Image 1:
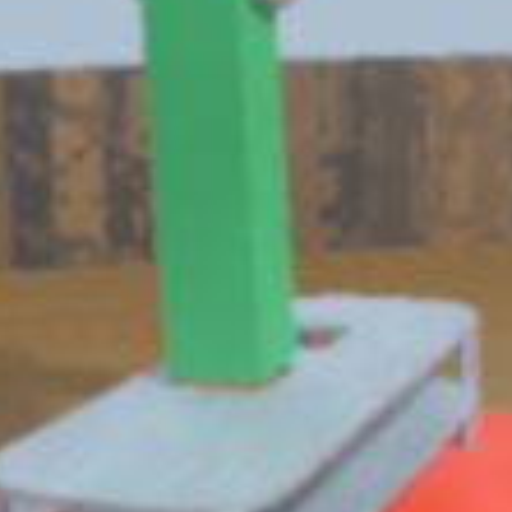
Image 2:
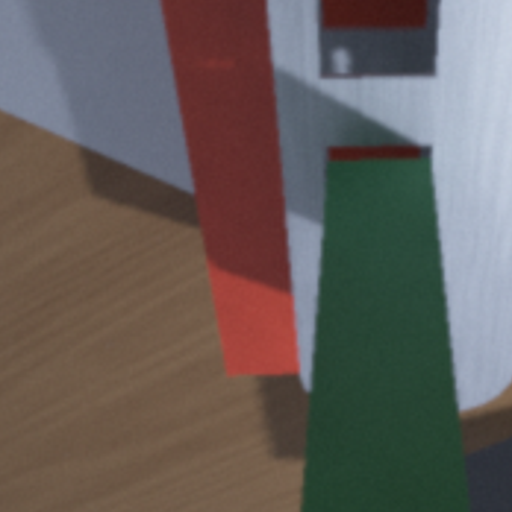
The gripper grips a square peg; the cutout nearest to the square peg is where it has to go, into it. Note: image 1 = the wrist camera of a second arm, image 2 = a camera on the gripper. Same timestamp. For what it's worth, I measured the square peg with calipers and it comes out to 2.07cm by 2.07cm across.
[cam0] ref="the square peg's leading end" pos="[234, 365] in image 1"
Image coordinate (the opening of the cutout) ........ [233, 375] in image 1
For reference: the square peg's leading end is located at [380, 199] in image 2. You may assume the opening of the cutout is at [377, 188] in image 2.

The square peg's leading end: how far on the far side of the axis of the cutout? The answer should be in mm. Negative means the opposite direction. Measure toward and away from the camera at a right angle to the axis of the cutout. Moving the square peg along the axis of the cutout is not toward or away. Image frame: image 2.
1.1
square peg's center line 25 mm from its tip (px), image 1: [224, 247]
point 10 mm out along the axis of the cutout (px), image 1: [231, 328]
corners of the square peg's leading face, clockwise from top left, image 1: [168, 377], [207, 351], [296, 354], [262, 381]
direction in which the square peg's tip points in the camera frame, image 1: [0.05, 0.99, 0.16]
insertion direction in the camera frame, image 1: [0.01, 0.99, 0.14]
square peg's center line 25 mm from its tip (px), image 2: [382, 288]
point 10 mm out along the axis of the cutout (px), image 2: [379, 219]
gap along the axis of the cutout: 2.3 mm
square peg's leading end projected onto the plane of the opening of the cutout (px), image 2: [380, 192]
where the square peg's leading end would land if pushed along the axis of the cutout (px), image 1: [234, 376]
